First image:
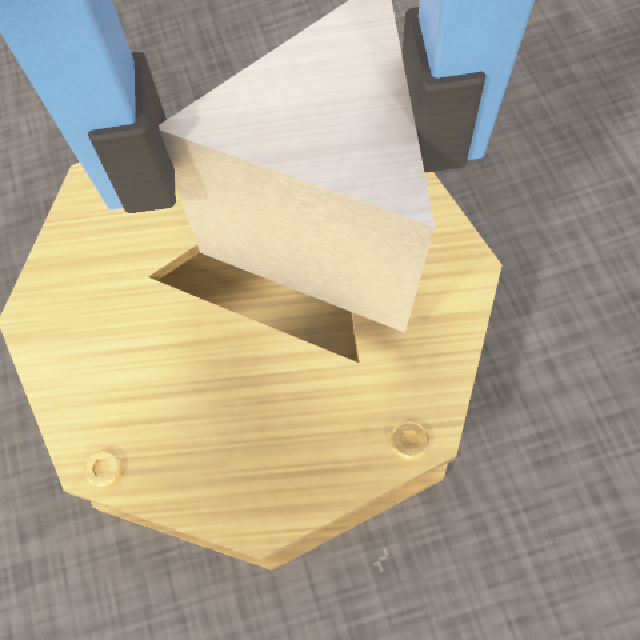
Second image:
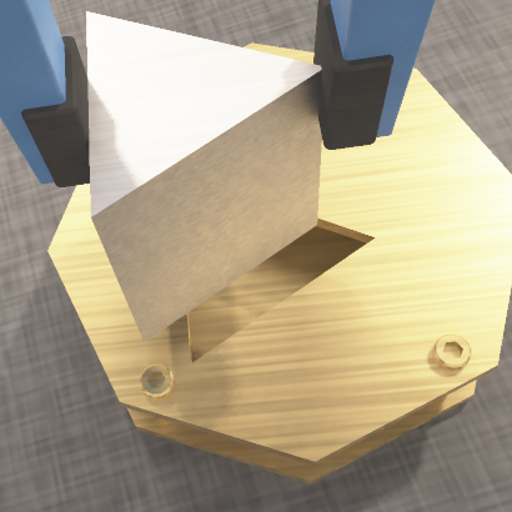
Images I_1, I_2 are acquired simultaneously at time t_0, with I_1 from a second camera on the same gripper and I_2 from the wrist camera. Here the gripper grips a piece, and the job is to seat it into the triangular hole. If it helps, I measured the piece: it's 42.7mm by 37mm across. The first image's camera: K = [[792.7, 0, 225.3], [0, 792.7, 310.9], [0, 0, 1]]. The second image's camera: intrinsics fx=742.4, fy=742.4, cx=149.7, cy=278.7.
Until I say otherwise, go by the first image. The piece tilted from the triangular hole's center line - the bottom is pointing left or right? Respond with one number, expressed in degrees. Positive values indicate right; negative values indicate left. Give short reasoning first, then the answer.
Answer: Bottom at [324, 237]
30 mm back along its center line: [323, 157]
If it were straight, that would be at [319, 149]
The difference has a component of 2.3 px right
At about 6.26 px/mm, that's 2.3 / 6.26 = 0.4 mm
Its back end leans asin(0.4 / 30) = 1° that way, so its bottom points left
So: -1
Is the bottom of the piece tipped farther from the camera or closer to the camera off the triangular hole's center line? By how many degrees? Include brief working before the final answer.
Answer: If it were straight, the piece would be seen about 28° from end-on
It's seen about 25° from end-on
Its back end leans 28 - 25 = 3° closer to the camera, so its bottom points farther from the camera
So: 3° farther
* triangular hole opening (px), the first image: [277, 261]
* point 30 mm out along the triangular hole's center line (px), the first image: [264, 183]
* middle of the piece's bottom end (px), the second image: [197, 241]
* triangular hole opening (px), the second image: [245, 252]
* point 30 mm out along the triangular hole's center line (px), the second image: [239, 175]
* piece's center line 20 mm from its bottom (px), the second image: [185, 184]
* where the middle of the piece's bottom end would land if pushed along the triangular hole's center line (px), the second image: [200, 258]
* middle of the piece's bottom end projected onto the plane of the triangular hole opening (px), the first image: [325, 255]
